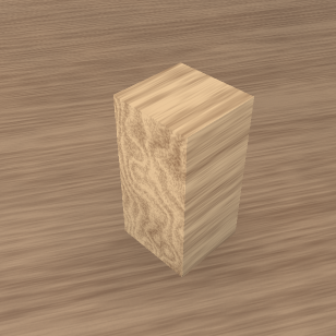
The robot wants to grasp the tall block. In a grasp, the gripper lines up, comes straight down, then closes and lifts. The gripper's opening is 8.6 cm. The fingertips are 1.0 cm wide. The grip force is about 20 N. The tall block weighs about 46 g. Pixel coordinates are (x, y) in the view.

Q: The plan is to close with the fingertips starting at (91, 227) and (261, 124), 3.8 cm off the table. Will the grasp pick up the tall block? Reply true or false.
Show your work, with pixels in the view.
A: Way in: clear.
The fingers overlap it by 3.0 cm from their tips.
Width at the pads: 3.2 cm
Once gripped, the pads press on it head-on.
Weight: about 46 g
Center of mass: (181, 172), 0.4 cm horizontally from the middle of where it's gripped
The pads can hold that.
Answer: true
